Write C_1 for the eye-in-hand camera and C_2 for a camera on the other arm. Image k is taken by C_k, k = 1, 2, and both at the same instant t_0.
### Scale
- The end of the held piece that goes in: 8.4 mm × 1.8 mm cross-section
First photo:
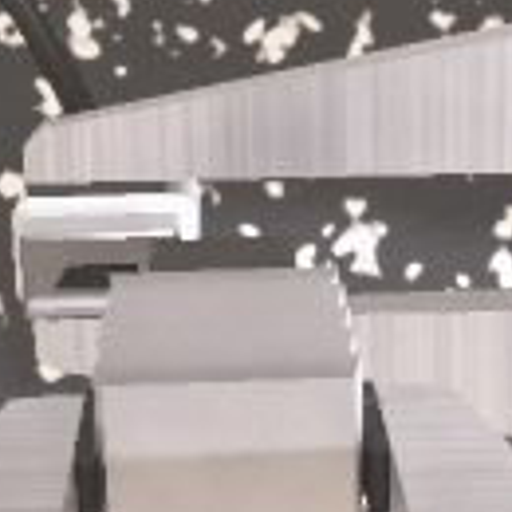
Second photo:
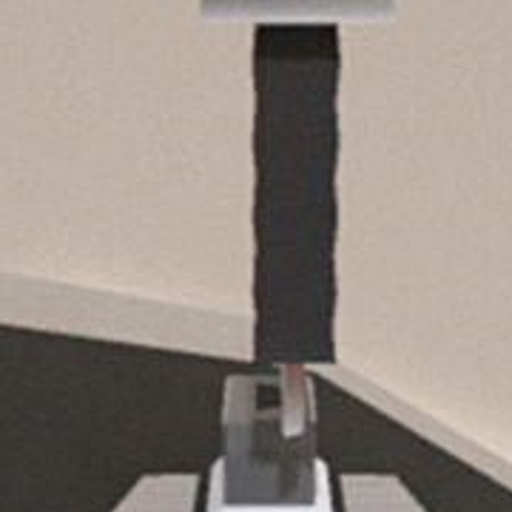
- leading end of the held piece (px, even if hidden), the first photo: (223, 254)
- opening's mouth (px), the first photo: (101, 276)
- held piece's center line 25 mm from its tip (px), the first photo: (226, 329)
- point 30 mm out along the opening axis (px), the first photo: (82, 371)
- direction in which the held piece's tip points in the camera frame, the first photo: [0.00, -0.29, 0.96]
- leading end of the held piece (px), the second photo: (292, 424)
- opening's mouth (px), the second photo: (269, 396)
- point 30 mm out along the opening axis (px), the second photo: (269, 63)
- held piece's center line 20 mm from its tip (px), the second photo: (293, 187)
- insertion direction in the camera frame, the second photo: [0.00, 0.95, 0.31]
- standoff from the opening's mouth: 1.1 mm
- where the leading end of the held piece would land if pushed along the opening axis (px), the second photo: (292, 435)
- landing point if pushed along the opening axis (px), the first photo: (223, 252)

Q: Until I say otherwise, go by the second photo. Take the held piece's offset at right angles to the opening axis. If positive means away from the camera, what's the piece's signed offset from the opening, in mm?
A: -11.7 mm

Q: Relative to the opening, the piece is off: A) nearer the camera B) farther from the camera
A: A
